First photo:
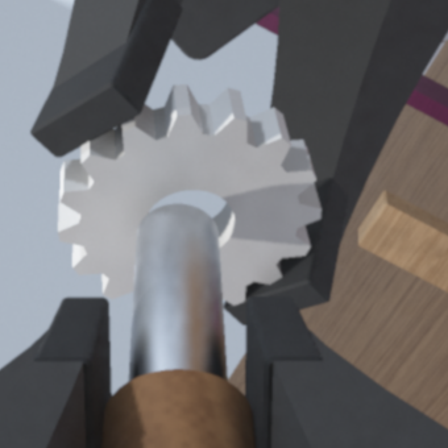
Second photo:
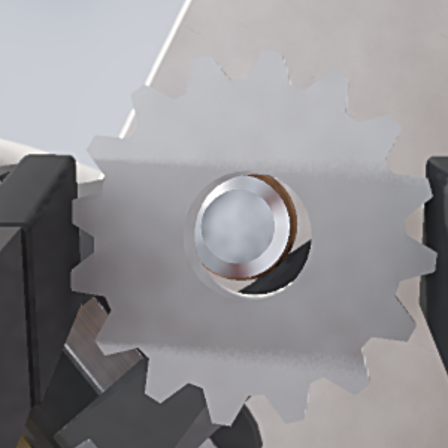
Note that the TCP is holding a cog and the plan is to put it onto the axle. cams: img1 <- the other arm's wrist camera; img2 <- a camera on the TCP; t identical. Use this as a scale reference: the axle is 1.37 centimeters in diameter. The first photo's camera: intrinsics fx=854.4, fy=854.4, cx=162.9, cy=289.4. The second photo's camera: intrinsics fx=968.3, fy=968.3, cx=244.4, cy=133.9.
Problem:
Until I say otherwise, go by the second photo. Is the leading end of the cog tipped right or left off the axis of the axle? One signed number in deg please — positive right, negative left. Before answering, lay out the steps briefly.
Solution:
Leading end at (254, 234)
10 mm back along its center line: (245, 235)
If it were straight, that would be at (254, 235)
The difference has a component of 9.0 px left
At about 8.46 px/mm, that's 9.0 / 8.46 = 1.1 mm
Its rear end leans asin(1.1 / 10) = 6° that way, so its leading end points right
Final answer: 6

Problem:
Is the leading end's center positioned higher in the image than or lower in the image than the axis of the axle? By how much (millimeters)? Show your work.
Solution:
Leading end at (254, 234), axle at (237, 226)
Gap along the axis ≈ 2.5 mm
Pushed straight on, it lands at (254, 233)
Its miss has a component of 7.6 px down in the image
Scale that way ≈ 7.66 px/mm
Offset = 7.6 / 7.66 = 1.0 mm
Final answer: 1.0 mm lower

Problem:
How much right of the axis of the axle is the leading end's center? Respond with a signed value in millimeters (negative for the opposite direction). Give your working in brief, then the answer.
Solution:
Leading end at (254, 234), axle at (237, 226)
Gap along the axis ≈ 2.5 mm
Pushed straight on, it lands at (254, 233)
Its miss has a component of 16.2 px right
Scale that way ≈ 7.62 px/mm
Offset = 16.2 / 7.62 = 2.1 mm
Final answer: 2.1
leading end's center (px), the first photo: (189, 225)
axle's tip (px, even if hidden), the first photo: (177, 229)
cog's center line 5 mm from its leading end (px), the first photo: (187, 206)
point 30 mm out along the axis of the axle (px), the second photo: (233, 229)
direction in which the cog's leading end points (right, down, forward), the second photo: [0.11, 0.08, 0.99]
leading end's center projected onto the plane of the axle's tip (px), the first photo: (190, 234)

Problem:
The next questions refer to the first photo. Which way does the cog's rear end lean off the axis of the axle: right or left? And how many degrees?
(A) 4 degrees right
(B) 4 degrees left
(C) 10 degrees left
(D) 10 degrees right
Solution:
B
